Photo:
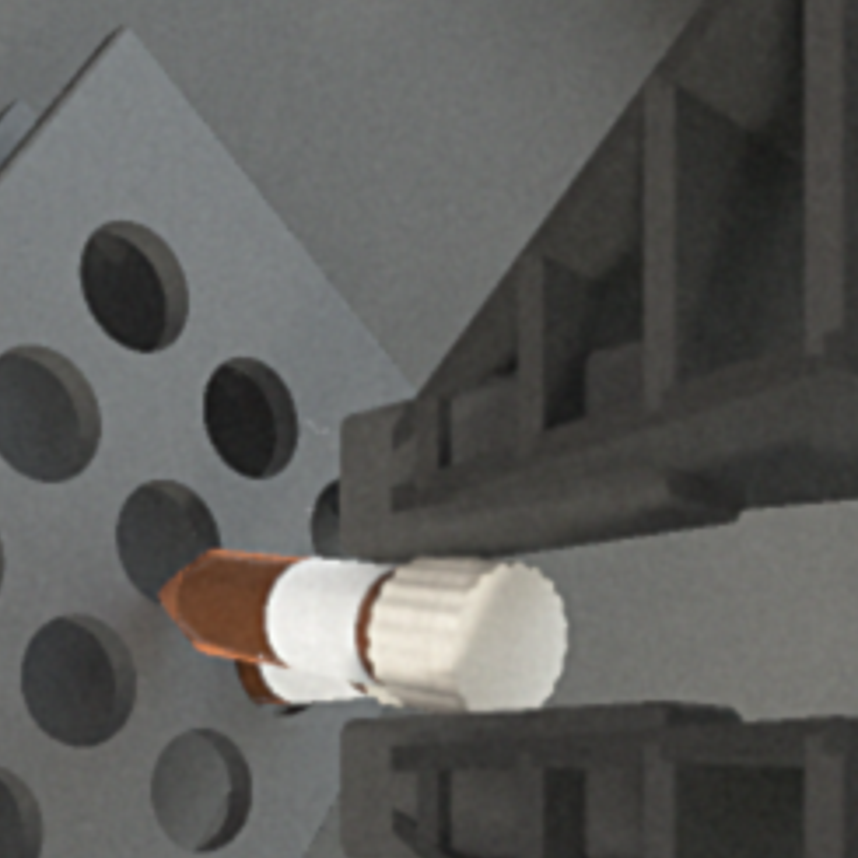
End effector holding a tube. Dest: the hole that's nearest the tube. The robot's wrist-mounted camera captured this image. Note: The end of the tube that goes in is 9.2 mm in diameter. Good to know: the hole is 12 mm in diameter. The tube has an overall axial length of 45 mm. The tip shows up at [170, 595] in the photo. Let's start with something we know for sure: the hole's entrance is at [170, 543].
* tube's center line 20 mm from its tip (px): [299, 614]
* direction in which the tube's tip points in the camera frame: [-0.64, -0.19, 0.74]
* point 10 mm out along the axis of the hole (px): [235, 528]

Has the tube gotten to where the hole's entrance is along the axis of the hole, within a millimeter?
yes
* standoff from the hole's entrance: 0.000 m
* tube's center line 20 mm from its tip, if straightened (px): [308, 569]
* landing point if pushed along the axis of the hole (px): [168, 595]
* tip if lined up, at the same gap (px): [172, 542]

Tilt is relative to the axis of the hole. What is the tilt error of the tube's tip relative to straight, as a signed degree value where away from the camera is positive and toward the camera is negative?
+5°

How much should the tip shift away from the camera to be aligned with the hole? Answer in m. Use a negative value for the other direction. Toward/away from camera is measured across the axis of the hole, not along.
0.002

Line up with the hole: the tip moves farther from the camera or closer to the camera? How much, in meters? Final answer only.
0.002 m farther

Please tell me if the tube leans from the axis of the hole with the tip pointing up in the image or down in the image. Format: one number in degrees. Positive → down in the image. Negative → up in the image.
-10

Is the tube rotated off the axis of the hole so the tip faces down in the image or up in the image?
up

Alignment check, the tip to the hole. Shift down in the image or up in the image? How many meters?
0.005 m up

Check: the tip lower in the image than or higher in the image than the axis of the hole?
lower
